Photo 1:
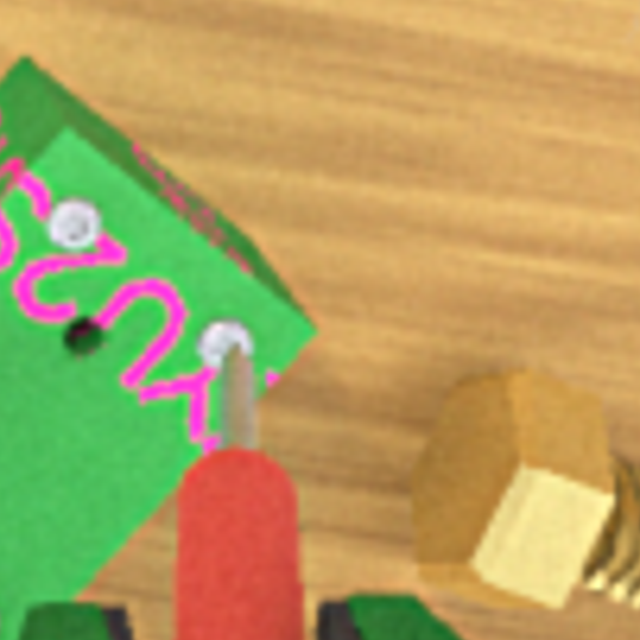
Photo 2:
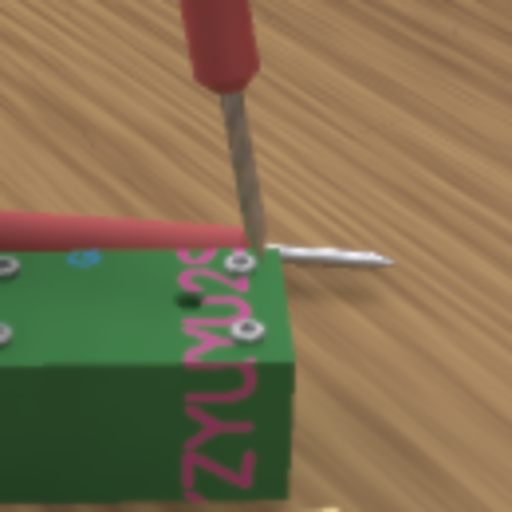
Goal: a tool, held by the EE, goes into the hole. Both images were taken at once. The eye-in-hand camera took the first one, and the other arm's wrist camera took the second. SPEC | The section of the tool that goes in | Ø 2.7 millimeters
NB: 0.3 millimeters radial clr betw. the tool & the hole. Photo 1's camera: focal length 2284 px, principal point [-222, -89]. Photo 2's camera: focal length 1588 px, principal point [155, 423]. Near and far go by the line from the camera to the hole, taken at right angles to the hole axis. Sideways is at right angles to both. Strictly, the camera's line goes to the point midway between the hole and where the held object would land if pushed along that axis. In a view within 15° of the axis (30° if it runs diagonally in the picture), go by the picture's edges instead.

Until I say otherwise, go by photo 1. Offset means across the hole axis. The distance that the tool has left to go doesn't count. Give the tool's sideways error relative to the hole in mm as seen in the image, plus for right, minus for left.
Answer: +10.0 mm
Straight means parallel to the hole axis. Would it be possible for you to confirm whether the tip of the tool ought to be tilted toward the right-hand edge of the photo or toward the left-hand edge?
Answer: It ought to be tilted toward the left-hand edge.
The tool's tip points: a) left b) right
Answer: b
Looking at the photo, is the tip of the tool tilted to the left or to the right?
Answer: To the right.
